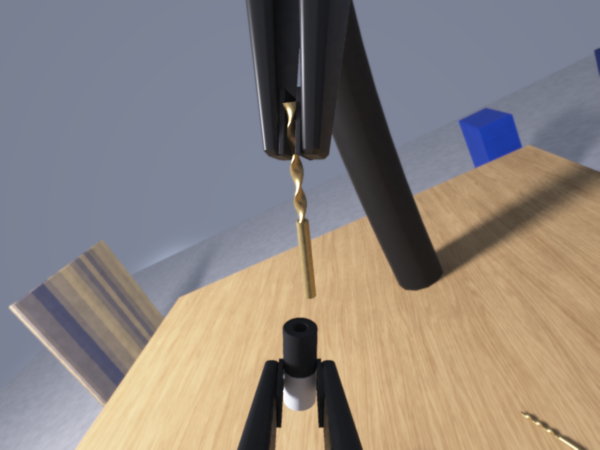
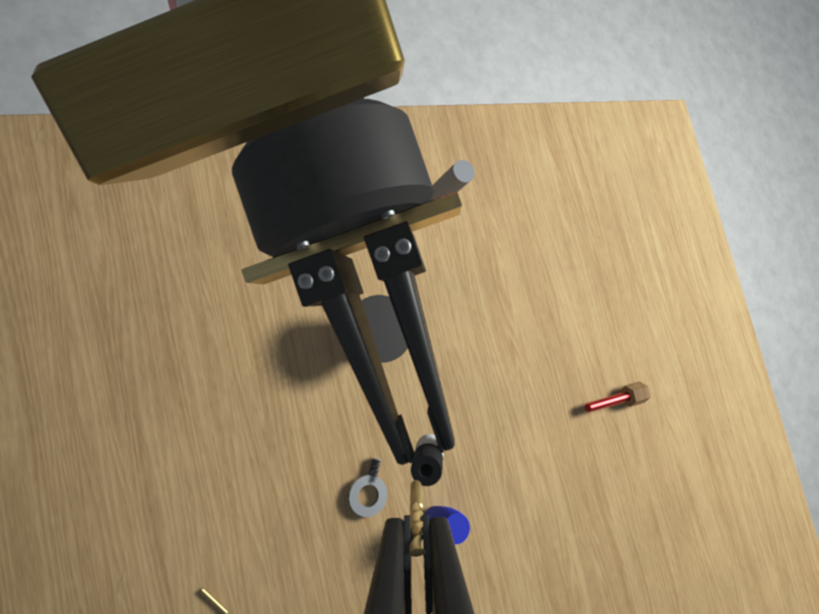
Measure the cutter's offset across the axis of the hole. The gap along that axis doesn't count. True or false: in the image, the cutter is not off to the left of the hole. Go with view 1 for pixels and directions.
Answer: True
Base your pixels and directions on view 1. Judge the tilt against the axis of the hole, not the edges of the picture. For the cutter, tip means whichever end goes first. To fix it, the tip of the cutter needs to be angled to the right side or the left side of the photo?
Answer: It needs to be angled to the left side.
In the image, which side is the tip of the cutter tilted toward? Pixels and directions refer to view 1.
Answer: Right
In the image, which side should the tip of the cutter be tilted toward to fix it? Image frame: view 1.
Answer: Left
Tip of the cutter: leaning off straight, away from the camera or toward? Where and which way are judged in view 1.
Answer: Away
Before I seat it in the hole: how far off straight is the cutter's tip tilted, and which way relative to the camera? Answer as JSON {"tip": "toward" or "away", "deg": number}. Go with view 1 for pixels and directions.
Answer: {"tip": "away", "deg": 4}
